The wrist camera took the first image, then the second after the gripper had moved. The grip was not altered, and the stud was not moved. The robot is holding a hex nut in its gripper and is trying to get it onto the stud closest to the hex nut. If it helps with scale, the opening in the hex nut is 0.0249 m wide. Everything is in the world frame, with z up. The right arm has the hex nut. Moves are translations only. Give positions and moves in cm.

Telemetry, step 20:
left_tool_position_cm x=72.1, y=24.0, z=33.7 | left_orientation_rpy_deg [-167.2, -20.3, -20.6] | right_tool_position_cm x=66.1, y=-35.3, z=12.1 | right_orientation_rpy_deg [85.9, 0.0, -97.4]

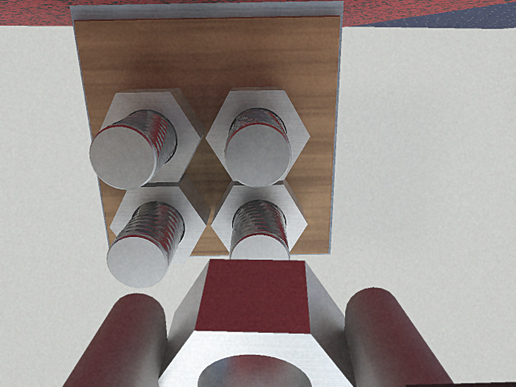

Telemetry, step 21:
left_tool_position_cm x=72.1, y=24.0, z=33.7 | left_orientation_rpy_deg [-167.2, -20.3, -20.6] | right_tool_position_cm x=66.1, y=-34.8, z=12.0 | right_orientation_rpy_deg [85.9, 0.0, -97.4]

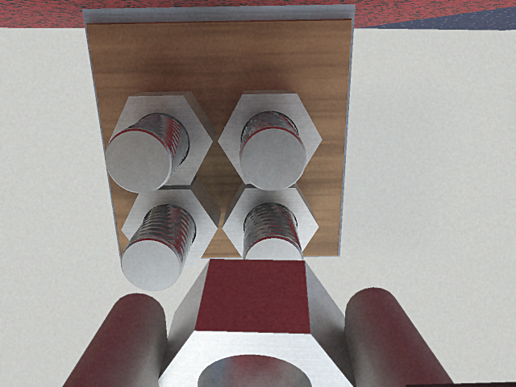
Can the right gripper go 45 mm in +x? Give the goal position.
x=70.6, y=-34.8, z=12.0
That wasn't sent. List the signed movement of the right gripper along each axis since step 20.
x=0.0, y=0.5, z=-0.1
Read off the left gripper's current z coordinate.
33.7
